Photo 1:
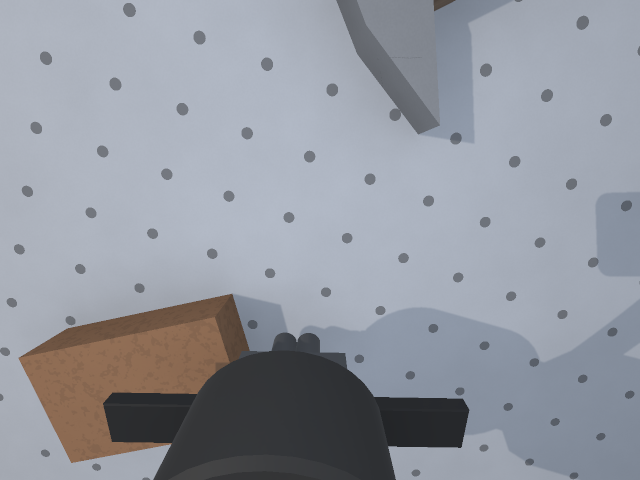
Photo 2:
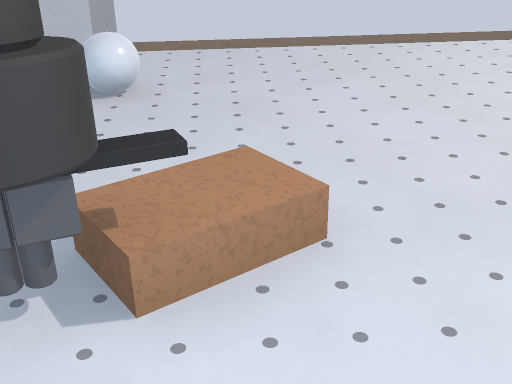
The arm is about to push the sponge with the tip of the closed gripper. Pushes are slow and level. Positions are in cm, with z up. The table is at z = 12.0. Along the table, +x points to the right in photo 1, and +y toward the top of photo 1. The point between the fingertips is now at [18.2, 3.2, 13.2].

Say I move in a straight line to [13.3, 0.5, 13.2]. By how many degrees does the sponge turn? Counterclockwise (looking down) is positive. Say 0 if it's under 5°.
-20

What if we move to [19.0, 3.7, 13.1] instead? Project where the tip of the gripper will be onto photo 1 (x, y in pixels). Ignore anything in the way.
[312, 335]
